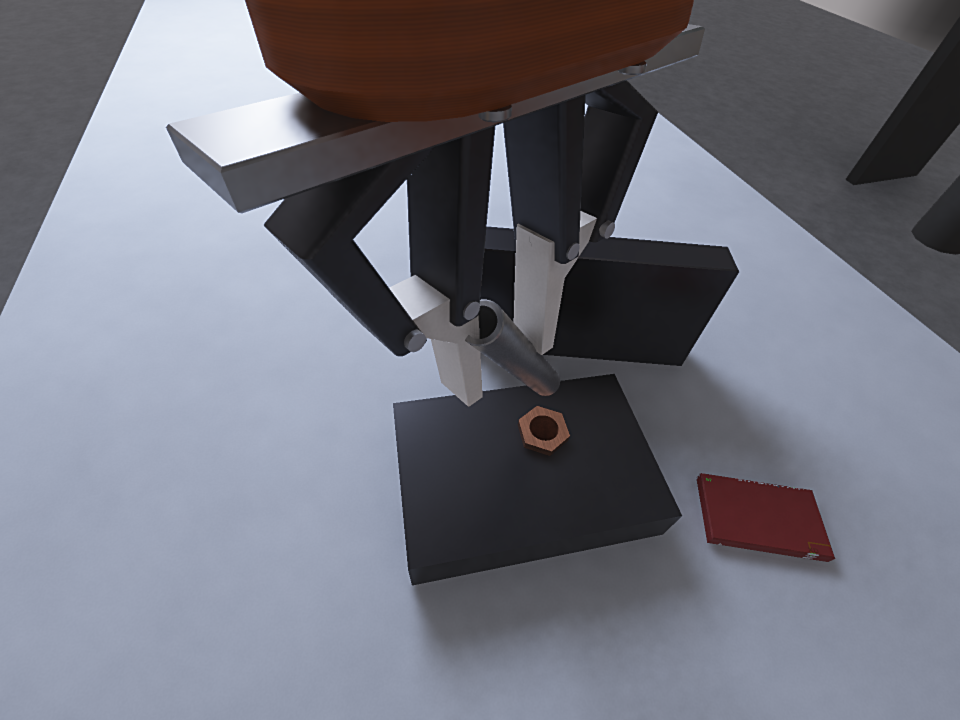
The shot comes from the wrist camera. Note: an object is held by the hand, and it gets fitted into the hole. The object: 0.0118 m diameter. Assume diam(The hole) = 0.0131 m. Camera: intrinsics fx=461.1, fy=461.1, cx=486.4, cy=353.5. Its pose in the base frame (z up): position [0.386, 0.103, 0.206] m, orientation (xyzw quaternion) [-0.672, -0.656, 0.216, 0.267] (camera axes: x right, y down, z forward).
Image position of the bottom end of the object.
[545, 381]
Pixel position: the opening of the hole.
[544, 427]
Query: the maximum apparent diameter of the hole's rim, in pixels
30
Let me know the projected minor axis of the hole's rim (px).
25
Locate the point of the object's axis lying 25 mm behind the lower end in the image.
[532, 368]
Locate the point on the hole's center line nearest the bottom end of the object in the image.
[555, 389]
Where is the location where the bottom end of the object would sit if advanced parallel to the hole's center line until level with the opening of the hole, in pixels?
[535, 419]
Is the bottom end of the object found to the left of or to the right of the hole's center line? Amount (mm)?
5 mm left
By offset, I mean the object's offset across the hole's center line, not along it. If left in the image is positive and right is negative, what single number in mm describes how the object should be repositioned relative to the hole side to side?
-5 mm
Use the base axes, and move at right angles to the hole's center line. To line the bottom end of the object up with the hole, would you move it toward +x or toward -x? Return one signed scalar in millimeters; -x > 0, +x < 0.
-4
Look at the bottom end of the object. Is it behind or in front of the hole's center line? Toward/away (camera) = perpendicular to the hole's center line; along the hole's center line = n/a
behind
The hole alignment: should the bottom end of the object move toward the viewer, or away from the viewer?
toward
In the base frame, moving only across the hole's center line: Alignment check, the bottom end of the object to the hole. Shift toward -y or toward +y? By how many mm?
3 mm +y
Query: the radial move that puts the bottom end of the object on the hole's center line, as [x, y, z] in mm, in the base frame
[4.2, 3.4, 0.0]
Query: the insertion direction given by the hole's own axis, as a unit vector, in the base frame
[0.00, 0.00, -1.00]
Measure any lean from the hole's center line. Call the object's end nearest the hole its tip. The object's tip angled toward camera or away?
away
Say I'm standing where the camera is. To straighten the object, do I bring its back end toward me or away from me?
Away
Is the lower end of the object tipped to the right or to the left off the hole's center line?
right
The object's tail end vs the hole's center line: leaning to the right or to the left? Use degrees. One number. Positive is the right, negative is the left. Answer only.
-12.7
